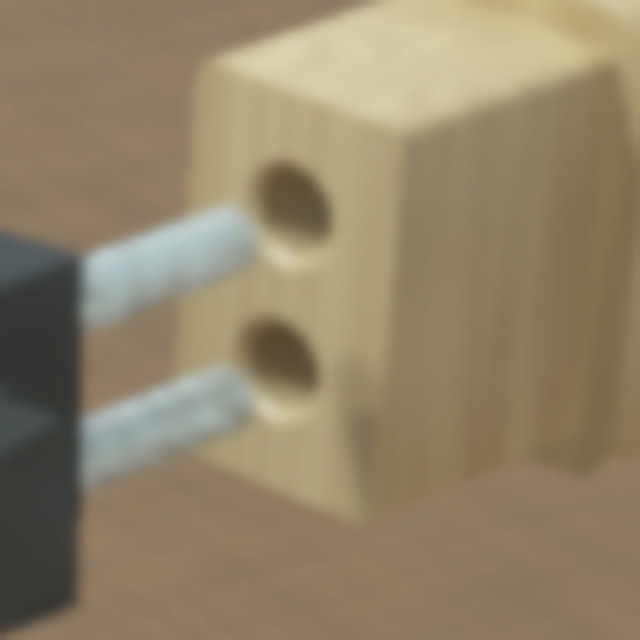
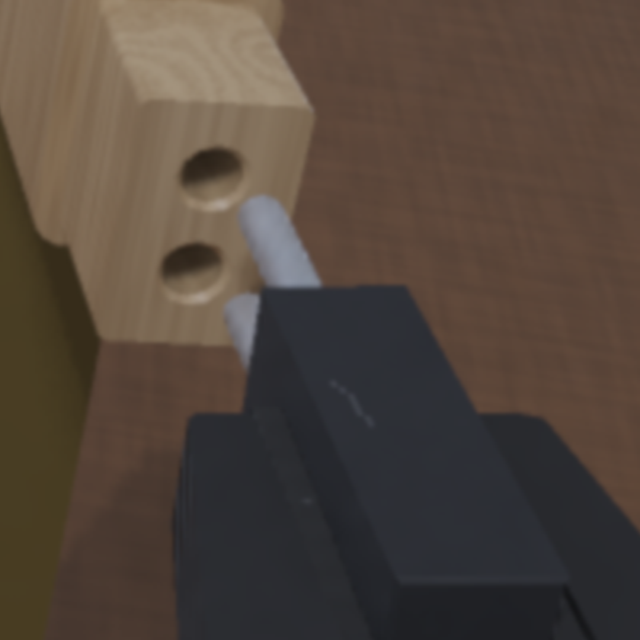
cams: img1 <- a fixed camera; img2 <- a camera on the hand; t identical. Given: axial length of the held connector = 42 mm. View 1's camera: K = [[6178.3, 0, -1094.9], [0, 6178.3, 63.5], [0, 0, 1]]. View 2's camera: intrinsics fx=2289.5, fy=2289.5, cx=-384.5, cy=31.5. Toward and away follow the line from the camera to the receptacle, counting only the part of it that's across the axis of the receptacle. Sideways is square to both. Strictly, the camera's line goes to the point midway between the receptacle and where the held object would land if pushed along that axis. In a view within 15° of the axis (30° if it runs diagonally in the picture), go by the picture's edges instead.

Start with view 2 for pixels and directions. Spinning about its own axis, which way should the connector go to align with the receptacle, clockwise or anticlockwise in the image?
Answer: It should go clockwise.
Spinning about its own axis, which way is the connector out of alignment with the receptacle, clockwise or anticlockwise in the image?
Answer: It's out anticlockwise.
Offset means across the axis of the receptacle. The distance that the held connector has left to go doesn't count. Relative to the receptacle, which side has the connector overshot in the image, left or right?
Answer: Right
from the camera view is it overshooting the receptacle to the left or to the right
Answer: to the right
